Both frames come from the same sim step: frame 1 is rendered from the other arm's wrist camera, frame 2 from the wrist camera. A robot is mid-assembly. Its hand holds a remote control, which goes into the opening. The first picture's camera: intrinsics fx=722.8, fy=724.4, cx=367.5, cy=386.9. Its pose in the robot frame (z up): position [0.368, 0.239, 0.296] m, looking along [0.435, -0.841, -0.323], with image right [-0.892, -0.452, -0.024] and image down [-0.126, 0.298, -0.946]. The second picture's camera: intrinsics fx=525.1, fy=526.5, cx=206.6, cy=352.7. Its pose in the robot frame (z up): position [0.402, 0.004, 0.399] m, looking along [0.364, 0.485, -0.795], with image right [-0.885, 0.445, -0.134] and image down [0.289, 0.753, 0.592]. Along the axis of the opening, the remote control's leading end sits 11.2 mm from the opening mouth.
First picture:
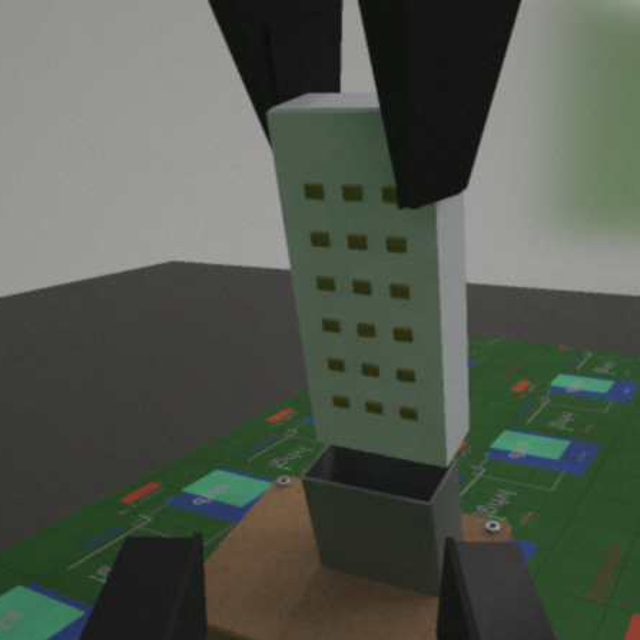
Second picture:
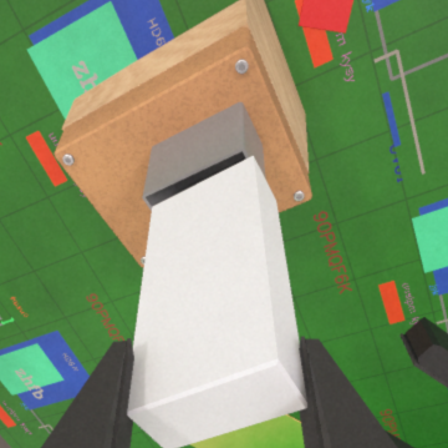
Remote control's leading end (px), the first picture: [393, 437]
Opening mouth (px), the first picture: [378, 468]
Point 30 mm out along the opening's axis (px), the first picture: [365, 386]
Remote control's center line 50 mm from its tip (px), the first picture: [379, 282]
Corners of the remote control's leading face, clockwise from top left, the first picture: [347, 411], [465, 432], [445, 467], [321, 442]
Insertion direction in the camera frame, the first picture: [0.13, 0.85, 0.51]
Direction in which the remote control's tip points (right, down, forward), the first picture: [0.09, 0.85, 0.51]
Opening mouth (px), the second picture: [204, 196]
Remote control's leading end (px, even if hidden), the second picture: [213, 202]
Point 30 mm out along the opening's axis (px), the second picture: [202, 243]
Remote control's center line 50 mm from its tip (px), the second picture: [214, 290]
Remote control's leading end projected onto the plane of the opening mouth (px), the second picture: [214, 186]
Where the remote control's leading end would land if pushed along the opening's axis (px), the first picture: [397, 467]

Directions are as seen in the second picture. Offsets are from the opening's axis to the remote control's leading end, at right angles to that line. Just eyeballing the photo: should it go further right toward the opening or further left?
It should go further left.

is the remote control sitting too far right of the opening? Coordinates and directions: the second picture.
yes

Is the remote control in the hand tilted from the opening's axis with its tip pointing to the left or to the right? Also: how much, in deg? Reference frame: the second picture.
Left, 1.1°

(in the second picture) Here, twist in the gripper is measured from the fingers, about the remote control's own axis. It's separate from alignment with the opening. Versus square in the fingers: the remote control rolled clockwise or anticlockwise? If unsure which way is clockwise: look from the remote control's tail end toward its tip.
Anticlockwise

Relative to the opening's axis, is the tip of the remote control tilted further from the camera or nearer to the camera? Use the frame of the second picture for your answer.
Further

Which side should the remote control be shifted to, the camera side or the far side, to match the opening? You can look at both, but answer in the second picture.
The far side, 4.6 mm.

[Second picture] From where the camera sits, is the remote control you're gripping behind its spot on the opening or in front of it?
In front

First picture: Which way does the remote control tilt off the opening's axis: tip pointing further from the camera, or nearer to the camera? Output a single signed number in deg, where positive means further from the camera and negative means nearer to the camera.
-0.1
